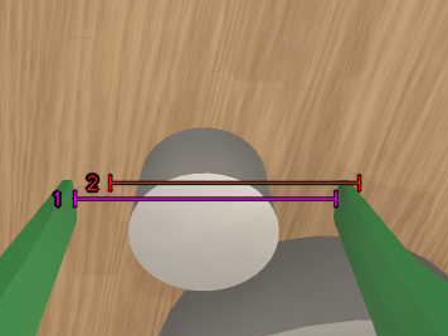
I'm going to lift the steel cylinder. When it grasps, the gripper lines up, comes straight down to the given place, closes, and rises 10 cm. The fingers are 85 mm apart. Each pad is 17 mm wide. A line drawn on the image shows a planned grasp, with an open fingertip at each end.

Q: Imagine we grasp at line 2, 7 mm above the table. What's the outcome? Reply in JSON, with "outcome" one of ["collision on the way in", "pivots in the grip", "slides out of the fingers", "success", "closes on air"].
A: {"outcome": "success"}
